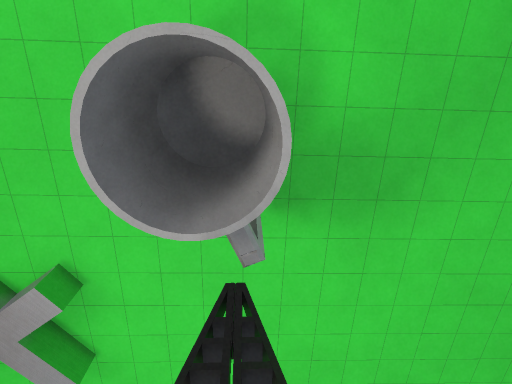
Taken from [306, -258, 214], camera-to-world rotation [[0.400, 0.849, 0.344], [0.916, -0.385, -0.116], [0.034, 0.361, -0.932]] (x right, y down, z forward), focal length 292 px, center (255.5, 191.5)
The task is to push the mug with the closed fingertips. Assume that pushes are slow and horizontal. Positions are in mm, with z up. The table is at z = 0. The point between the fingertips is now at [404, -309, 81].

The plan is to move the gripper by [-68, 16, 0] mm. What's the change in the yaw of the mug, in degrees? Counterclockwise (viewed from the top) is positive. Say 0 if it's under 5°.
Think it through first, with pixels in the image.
The push goes from [235, 290] to [204, 174].
In the image, it goes mostly up.
The center of mass is at [208, 133]. Projected to the push's height, it's at [199, 147].
The push's line passes through the center of mass.
Pushing up, through the center of mass, slides it with almost no turn.
Answer: 0

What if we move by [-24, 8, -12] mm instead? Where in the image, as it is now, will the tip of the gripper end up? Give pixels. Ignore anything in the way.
[231, 240]

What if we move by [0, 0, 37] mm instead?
[232, 346]

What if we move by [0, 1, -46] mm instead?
[238, 245]

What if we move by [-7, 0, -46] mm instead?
[233, 238]

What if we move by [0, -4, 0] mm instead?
[228, 292]

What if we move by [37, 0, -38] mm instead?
[258, 292]

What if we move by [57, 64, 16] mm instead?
[384, 344]

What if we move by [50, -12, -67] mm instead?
[250, 285]
